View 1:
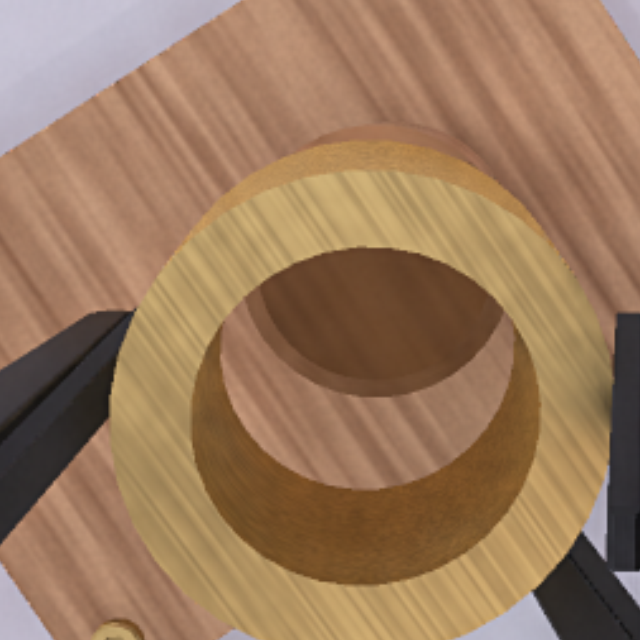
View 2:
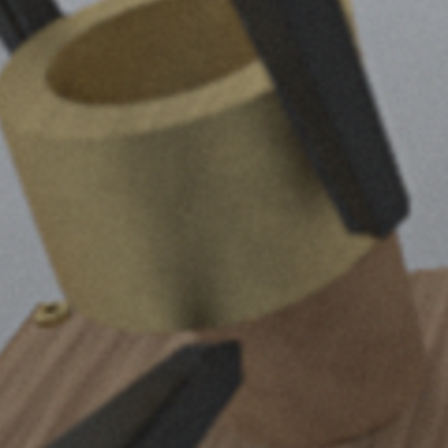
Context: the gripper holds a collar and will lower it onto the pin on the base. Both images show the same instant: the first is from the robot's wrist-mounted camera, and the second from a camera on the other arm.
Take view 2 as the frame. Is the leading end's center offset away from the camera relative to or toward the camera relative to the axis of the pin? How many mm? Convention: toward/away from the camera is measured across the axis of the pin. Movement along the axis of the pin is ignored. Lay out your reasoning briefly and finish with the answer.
Leading end at (222, 226), pin at (279, 223)
Gap along the axis ≈ 3.1 mm
Pushed straight on, it lands at (229, 252)
Its miss has a component of 14.2 px toward the camera
Scale that way ≈ 3.78 px/mm
Offset = 14.2 / 3.78 = 3.8 mm
Answer: Toward, 3.8 mm
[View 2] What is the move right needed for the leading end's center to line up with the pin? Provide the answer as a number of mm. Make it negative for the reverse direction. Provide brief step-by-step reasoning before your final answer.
Leading end at (222, 226), pin at (279, 223)
Gap along the axis ≈ 3.1 mm
Pushed straight on, it lands at (229, 252)
Its miss has a component of 55.7 px left
Scale that way ≈ 9.17 px/mm
Offset = 55.7 / 9.17 = 6.1 mm
Answer: +6.1
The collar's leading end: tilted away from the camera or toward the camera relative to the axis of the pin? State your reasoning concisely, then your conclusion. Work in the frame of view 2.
Leading end at (222, 226)
20 mm back along its center line: (173, 59)
If it were straight, that would be at (173, 51)
The difference has a component of 6.5 px toward the camera
At about 2.76 px/mm, that's 6.5 / 2.76 = 2.4 mm
Its tail end leans asin(2.4 / 20) = 7° that way, so its leading end points away from the camera
Answer: Away
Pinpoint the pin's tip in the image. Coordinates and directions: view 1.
(374, 264)
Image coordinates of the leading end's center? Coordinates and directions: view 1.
(369, 348)
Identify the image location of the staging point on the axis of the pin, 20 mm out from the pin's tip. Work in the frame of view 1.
(350, 292)
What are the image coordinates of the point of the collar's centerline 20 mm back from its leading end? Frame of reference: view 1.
(368, 410)
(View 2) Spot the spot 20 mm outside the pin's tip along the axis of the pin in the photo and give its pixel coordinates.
(235, 53)
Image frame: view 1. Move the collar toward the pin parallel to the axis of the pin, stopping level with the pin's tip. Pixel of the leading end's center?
(372, 342)
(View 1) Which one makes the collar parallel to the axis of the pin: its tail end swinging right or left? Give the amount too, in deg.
Left, 5 degrees
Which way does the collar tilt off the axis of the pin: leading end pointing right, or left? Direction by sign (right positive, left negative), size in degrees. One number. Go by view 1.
-5
